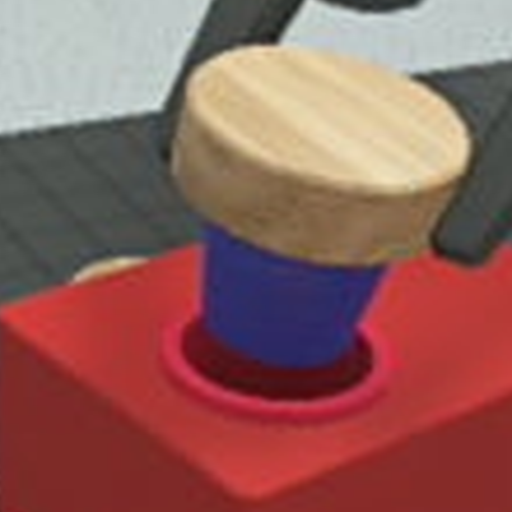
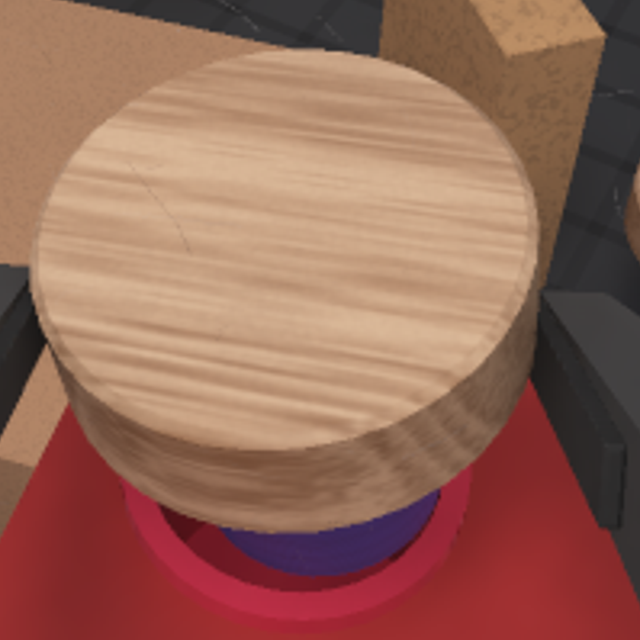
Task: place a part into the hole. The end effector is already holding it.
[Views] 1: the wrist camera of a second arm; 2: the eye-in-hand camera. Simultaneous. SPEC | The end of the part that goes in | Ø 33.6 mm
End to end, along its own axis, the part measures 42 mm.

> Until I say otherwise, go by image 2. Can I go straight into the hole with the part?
No. Tilt the part's rear end 8° right, pivoting on its lower end. Shift the part 3 mm left and 3 mm to the far side. Then push it straight in.
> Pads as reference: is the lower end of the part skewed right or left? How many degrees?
right, 8°
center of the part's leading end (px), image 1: x=275, y=319
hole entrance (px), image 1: x=277, y=349
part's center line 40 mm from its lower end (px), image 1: x=328, y=120
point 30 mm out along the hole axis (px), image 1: x=293, y=194
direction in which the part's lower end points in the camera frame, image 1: [-0.19, 0.82, 0.54]
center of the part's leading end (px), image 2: x=320, y=461
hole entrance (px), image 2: x=294, y=450
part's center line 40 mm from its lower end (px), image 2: x=279, y=230
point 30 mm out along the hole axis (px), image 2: x=306, y=288
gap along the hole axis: 4 mm
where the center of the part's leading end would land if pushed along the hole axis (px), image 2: x=319, y=478
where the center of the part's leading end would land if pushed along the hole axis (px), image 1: x=273, y=336
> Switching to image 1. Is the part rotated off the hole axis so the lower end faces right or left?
left
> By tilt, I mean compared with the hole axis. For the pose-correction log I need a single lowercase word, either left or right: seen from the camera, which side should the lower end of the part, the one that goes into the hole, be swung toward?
right
